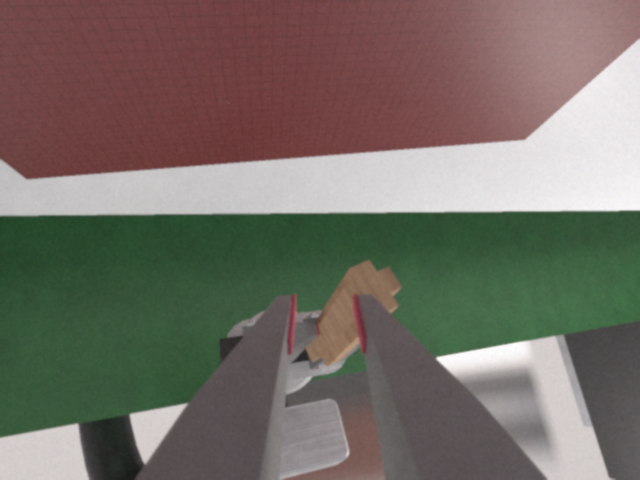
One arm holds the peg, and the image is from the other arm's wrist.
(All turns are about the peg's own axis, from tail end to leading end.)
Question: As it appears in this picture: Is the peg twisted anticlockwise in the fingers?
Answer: yes

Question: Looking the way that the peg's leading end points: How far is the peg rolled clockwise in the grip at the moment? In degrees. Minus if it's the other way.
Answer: 18

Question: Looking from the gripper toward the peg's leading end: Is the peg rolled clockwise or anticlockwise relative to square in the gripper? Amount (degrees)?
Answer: clockwise, 18°
